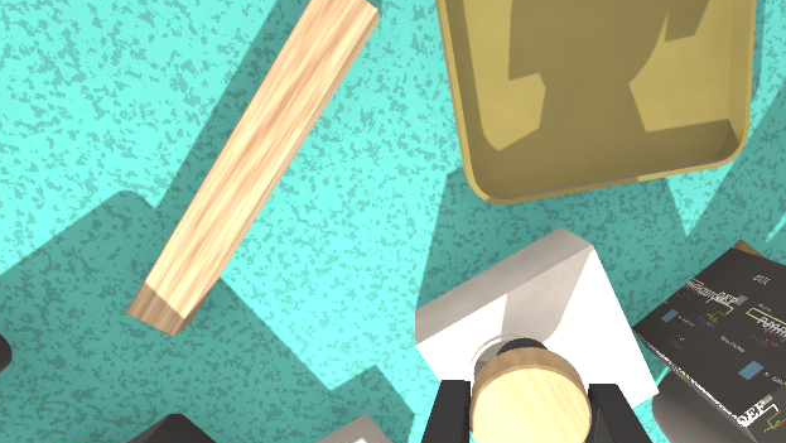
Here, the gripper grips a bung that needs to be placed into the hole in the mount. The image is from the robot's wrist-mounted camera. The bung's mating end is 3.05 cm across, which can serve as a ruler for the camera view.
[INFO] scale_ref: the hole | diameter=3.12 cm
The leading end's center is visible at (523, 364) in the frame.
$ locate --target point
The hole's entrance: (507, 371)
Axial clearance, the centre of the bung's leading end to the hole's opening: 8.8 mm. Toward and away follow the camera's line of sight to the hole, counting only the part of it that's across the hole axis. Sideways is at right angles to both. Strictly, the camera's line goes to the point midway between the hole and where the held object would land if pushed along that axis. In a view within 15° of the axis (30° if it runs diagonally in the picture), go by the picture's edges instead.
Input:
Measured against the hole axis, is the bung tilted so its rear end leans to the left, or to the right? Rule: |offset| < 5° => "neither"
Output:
left
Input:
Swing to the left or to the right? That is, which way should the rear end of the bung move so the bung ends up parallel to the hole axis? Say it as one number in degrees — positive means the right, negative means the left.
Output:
9.3
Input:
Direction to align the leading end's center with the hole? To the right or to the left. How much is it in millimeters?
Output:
left, 8 mm
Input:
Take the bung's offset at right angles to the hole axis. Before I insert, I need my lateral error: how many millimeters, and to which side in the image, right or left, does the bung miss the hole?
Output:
8 mm, right
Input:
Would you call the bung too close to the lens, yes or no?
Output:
Yes
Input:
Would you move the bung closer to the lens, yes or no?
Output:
No
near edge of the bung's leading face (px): (512, 339)
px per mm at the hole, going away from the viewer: 1.9
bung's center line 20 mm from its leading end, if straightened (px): (535, 387)
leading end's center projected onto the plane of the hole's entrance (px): (519, 355)
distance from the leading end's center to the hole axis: 9 mm
